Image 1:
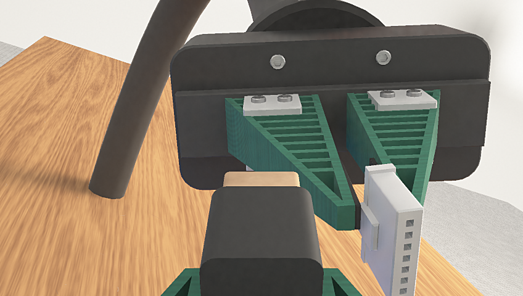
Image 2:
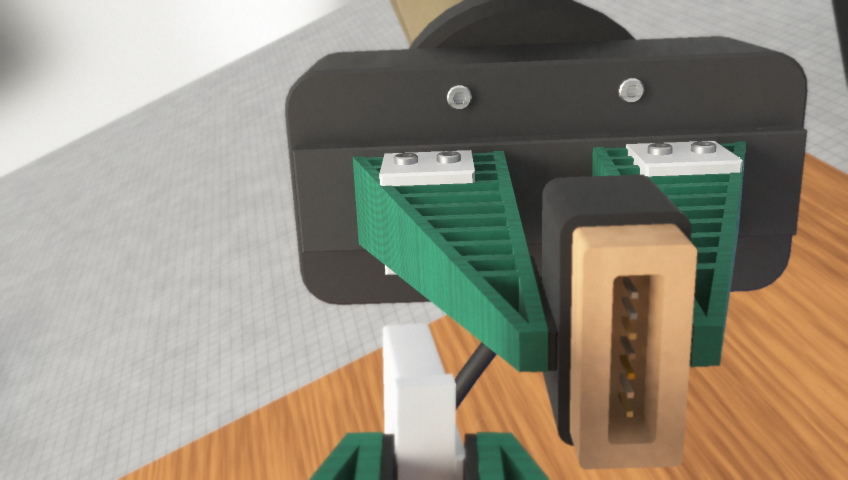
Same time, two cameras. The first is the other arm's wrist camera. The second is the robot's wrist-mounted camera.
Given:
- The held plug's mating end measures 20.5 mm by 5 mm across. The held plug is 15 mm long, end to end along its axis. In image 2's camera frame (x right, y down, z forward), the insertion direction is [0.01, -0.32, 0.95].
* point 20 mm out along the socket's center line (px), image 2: (685, 466)
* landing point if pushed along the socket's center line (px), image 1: (407, 260)
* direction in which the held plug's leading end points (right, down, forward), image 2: [-0.15, -0.33, 0.93]
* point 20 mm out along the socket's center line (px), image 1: (261, 183)
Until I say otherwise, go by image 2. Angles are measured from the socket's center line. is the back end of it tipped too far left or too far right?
right
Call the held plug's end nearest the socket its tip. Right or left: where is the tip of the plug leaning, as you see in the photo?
left
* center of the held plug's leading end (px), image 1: (406, 258)
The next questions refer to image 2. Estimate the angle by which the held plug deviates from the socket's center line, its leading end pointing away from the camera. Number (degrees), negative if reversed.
-2
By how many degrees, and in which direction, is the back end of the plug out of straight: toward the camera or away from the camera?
2°, away from the camera
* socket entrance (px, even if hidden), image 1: (261, 241)
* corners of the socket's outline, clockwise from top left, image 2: (613, 275), (665, 273), (655, 443), (607, 444)
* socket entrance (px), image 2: (635, 362)
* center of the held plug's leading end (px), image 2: (406, 405)
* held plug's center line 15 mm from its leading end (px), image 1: (376, 213)
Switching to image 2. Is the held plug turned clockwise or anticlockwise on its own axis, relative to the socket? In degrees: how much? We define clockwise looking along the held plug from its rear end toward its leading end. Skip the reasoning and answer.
clockwise, 2°
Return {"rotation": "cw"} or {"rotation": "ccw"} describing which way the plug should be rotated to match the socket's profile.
{"rotation": "ccw"}
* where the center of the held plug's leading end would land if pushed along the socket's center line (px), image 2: (406, 402)
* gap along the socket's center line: 1 mm
